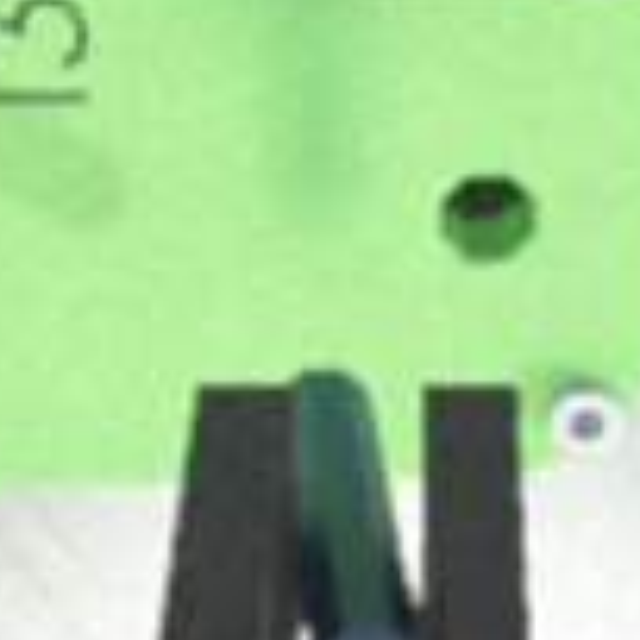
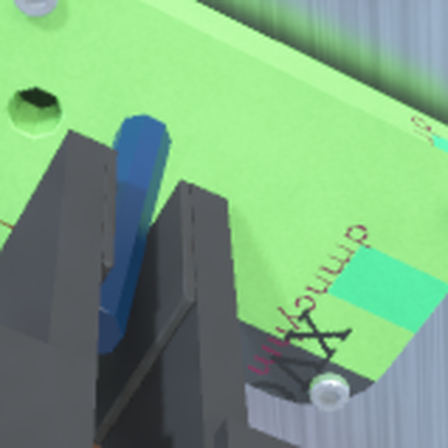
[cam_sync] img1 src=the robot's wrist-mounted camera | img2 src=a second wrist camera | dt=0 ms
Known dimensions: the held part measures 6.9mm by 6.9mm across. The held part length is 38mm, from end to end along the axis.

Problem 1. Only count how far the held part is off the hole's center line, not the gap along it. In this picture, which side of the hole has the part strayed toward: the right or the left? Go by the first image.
It has strayed toward the left.
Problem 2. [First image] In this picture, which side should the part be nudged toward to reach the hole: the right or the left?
It should be nudged toward the right.
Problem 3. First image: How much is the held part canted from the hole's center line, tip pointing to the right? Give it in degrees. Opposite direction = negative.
-4
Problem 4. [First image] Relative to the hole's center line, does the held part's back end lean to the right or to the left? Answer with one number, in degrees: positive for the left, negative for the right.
-4
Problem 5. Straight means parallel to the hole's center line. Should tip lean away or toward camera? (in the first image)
toward
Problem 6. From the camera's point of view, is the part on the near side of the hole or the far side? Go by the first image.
The far side.
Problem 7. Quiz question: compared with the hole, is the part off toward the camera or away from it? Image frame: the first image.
Away from it
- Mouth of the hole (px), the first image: (487, 217)
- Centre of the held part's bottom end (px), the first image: (323, 408)
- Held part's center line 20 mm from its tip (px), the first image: (345, 535)
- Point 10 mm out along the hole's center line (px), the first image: (496, 274)
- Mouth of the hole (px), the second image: (34, 113)
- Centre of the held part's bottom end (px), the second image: (143, 136)
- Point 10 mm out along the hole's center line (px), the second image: (24, 151)
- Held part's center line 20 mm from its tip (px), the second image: (118, 228)
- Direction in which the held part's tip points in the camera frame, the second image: [0.15, -0.49, 0.86]
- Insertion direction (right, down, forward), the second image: [0.06, -0.47, 0.88]
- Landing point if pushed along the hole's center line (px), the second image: (148, 96)
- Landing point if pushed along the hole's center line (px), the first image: (322, 341)
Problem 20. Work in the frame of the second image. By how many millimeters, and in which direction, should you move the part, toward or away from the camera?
6.1 mm away from the camera
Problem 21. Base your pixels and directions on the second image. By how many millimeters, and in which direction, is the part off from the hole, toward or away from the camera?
6.1 mm toward the camera
